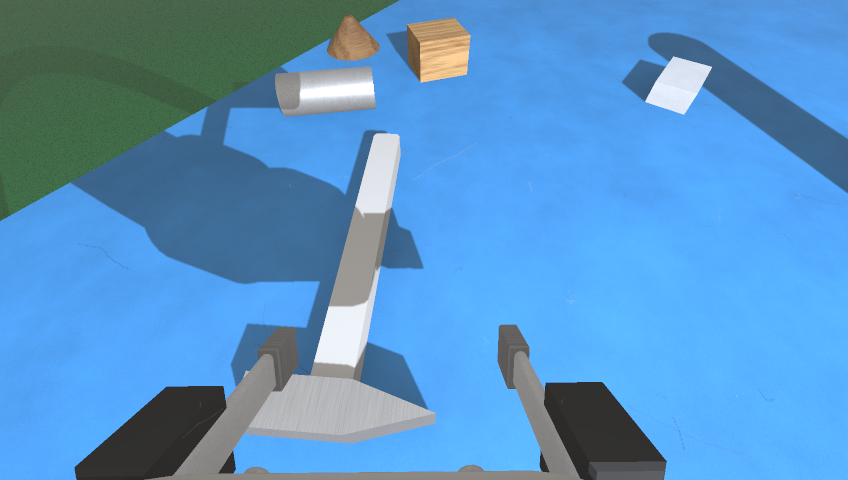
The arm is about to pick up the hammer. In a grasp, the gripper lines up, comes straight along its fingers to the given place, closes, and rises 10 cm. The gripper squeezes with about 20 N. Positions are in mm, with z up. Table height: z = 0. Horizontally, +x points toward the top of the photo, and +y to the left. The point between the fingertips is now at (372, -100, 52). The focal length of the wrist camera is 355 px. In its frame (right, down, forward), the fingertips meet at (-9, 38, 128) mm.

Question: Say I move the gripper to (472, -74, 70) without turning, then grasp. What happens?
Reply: The fingers miss it, and close on air.

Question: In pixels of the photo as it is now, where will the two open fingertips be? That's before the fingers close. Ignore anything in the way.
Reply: (278, 134) and (424, 133)

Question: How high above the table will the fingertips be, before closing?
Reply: 70 mm

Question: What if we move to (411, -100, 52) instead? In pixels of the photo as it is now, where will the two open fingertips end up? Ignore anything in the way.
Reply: (317, 256) and (486, 254)

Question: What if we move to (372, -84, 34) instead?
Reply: (270, 362) and (450, 360)
